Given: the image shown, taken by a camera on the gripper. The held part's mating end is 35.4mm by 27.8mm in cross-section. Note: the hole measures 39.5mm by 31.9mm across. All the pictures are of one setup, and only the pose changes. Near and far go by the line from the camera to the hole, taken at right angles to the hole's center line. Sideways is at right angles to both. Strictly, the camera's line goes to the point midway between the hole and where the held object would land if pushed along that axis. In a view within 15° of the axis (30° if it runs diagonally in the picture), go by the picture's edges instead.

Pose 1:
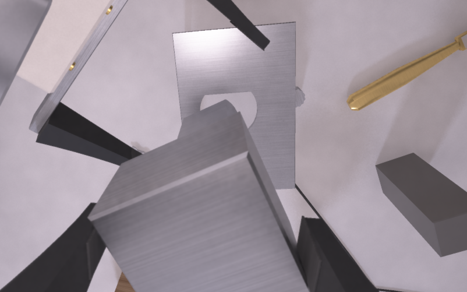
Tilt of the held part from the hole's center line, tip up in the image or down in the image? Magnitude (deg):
0 degrees
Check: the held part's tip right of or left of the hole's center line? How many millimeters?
Left, 11.5 mm
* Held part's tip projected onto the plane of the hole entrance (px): (211, 113)

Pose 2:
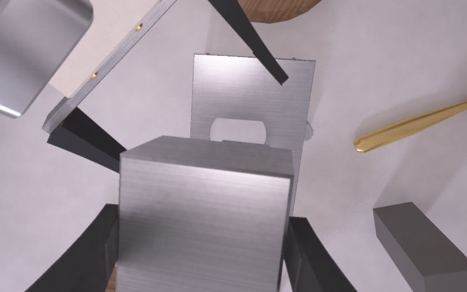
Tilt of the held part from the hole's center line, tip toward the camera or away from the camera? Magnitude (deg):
Away, 9 degrees
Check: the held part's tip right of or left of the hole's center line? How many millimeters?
Right, 3.9 mm
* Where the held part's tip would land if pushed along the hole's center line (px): (243, 146)

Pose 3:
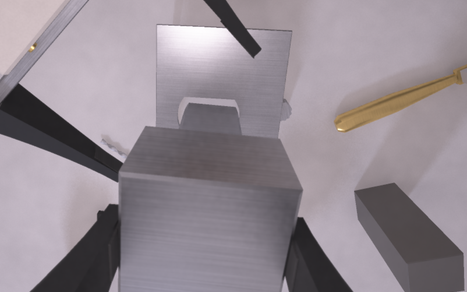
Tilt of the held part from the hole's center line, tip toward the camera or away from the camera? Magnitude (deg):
0 degrees
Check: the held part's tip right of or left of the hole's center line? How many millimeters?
Right, 1.7 mm
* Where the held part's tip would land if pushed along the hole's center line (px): (210, 119)

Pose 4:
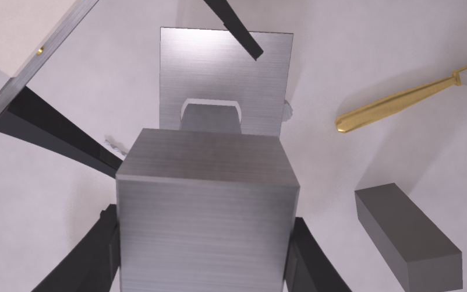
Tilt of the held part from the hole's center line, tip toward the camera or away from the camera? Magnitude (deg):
0 degrees
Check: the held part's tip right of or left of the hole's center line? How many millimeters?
0.0 mm
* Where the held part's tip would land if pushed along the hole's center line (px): (210, 118)

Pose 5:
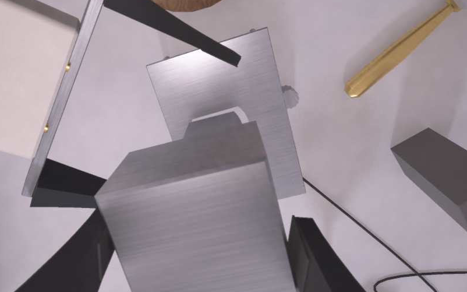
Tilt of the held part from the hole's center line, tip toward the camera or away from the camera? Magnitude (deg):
Away, 4 degrees
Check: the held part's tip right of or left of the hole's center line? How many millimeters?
Left, 3.0 mm
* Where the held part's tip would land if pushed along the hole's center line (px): (215, 126)

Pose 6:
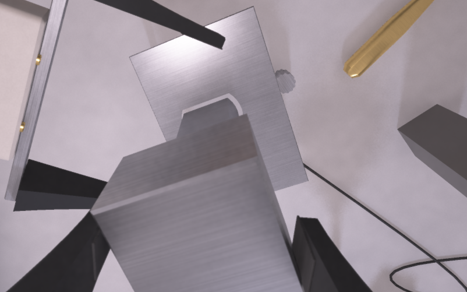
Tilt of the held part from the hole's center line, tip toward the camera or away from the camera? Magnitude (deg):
0 degrees
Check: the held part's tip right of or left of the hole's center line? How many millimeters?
Left, 0.6 mm
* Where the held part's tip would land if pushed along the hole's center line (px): (211, 119)

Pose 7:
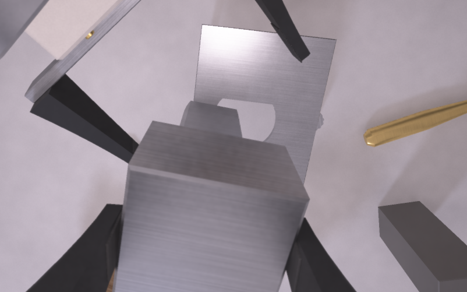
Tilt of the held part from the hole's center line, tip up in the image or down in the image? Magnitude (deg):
Up, 2 degrees
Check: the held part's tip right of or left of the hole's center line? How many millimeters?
Left, 21.3 mm
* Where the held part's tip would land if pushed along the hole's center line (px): (210, 119)

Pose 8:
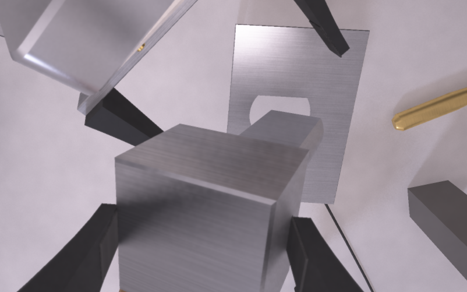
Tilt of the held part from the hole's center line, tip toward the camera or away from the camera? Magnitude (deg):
Away, 14 degrees
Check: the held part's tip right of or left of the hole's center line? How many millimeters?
Right, 2.4 mm
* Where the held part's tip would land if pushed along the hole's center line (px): (287, 120)
